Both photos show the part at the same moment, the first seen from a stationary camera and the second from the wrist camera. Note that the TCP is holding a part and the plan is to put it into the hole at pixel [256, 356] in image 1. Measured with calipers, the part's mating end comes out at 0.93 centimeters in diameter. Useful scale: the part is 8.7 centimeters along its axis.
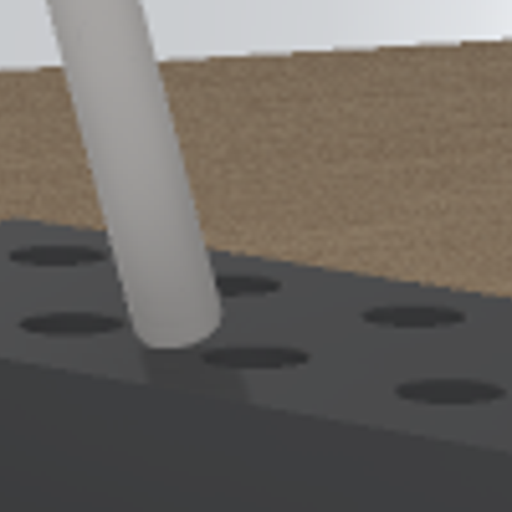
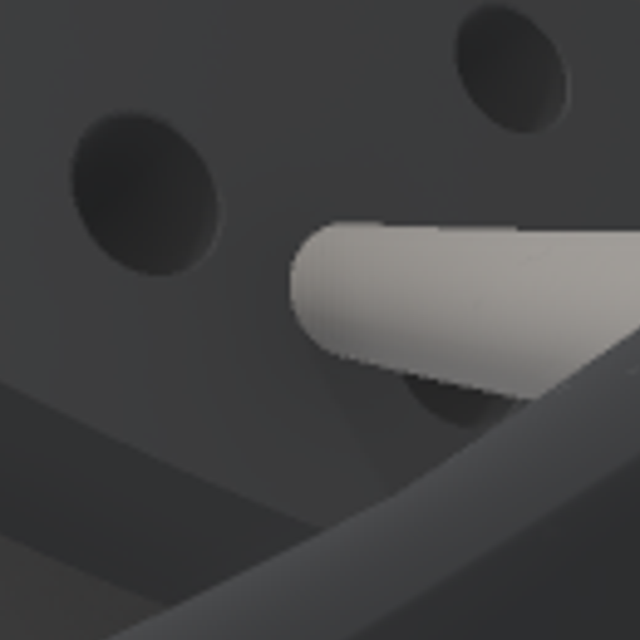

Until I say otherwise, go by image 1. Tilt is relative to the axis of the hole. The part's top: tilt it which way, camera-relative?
Away from the camera.
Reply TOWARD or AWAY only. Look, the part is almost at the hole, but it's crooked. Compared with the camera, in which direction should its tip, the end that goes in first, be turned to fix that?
TOWARD
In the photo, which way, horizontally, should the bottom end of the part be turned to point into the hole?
Left
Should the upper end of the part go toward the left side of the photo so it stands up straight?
No
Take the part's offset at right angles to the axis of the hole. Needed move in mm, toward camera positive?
6.7 mm
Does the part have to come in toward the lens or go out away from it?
in
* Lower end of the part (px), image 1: (180, 328)
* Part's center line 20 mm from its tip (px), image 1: (135, 159)
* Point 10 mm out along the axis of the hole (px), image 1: (255, 261)
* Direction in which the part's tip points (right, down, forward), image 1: [0.23, 0.86, 0.45]
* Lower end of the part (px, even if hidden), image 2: (347, 290)
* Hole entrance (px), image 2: (460, 352)
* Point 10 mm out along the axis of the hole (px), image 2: (529, 317)
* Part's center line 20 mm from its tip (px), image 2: (459, 306)
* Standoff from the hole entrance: 1.5 mm
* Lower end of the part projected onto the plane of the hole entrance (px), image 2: (337, 295)
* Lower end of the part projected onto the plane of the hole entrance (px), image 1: (180, 343)
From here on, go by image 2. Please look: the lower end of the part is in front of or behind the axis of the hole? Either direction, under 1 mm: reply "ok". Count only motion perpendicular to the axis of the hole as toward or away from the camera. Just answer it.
In front
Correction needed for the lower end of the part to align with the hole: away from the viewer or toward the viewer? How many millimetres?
Away, 7.1 mm
